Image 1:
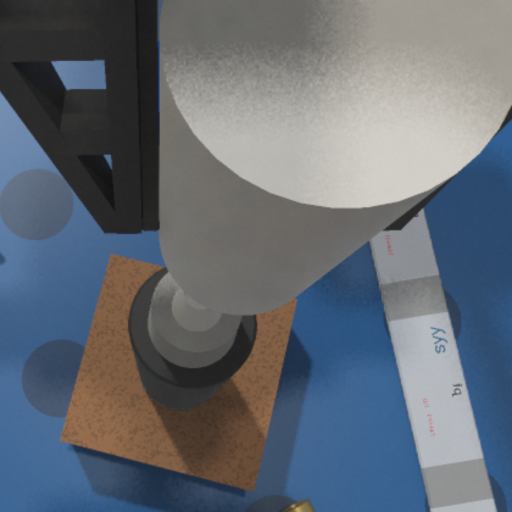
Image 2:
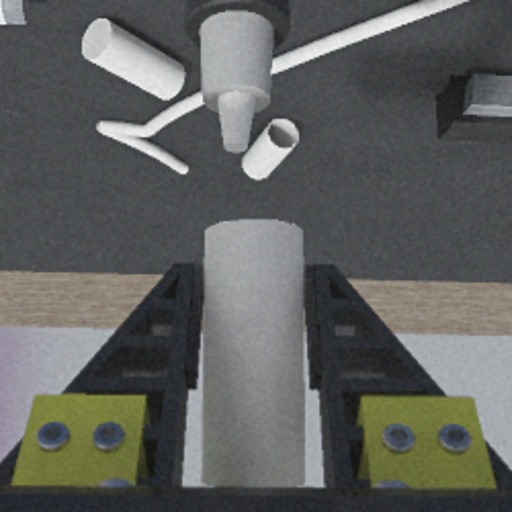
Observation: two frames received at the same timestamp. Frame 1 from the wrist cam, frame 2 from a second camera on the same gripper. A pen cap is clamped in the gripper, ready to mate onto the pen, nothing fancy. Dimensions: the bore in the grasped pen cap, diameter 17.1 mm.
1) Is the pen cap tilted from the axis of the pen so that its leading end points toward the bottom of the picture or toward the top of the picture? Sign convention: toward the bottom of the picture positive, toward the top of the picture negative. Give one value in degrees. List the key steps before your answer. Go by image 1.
Leading end at [241, 233]
30 mm back along its center line: [285, 144]
If it were straight, that would be at [284, 123]
The difference has a component of 21.2 px toward the bottom of the picture
At about 12.43 px/mm, that's 21.2 / 12.43 = 1.7 mm
Its back end leans asin(1.7 / 30) = 3° that way, so its leading end points toward the top of the picture
So: -3

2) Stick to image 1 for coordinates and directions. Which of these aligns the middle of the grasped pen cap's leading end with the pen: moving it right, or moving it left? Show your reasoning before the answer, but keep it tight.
Leading end at [241, 233], pen at [200, 293]
Gap along the axis ≈ 18.6 mm
Pushed straight on, it lands at [227, 270]
Its miss has a component of 26.6 px right
Scale that way ≈ 7.18 px/mm
Offset = 26.6 / 7.18 = 3.7 mm
So: Left

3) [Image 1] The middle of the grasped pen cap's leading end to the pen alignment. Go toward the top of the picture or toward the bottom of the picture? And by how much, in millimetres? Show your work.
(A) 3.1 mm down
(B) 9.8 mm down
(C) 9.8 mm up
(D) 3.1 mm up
Leading end at [241, 233], pen at [200, 293]
Gap along the axis ≈ 18.6 mm
Pushed straight on, it lands at [227, 270]
Its miss has a component of 22.0 px toward the top of the picture
Scale that way ≈ 7.0 px/mm
Offset = 22.0 / 7.0 = 3.1 mm
So: A
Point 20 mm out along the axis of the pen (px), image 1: [210, 257]
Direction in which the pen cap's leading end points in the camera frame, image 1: [0.02, 0.13, 0.99]
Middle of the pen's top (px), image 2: [235, 147]
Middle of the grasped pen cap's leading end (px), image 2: [253, 231]
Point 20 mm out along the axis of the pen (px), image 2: [235, 242]
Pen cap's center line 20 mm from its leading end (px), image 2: [253, 334]
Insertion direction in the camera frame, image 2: [0.01, -0.97, 0.23]
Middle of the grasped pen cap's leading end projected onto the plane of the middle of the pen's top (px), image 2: [254, 141]

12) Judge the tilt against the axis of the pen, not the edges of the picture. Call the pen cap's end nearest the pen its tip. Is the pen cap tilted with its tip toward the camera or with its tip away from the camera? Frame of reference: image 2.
It's tilted 3° with its tip toward the camera.

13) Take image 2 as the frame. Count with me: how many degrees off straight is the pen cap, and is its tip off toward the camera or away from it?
3 degrees, toward the camera.

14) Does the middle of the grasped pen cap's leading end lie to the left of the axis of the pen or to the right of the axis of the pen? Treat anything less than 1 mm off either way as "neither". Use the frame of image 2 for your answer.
Right

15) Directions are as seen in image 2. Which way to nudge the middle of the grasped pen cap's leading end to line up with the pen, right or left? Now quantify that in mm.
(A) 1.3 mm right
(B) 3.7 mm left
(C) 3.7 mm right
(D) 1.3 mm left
B

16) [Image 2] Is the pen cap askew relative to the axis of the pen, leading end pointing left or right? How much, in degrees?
0°
